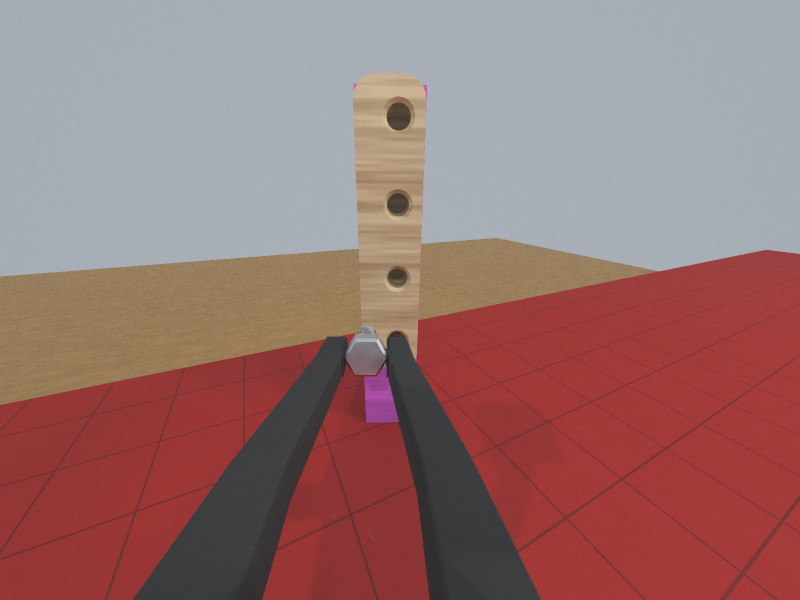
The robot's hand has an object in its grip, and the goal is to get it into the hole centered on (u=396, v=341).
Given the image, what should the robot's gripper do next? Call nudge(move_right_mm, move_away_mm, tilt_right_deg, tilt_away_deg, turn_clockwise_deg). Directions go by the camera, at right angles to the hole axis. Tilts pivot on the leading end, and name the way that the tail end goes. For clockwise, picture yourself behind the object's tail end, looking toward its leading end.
nudge(19.1, 9.0, -4, 13, 0)
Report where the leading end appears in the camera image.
[366, 334]
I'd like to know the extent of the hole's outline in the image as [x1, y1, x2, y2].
[387, 333, 406, 349]
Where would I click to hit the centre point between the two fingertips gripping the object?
[367, 347]
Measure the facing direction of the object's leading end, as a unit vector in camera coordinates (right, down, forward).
[-0.10, -0.15, 0.98]
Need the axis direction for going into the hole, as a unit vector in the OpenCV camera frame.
[-0.02, -0.36, 0.93]
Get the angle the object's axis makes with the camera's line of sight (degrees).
15°
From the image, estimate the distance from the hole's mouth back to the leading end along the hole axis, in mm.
10.5 mm
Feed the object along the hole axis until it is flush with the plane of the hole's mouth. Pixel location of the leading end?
[368, 327]
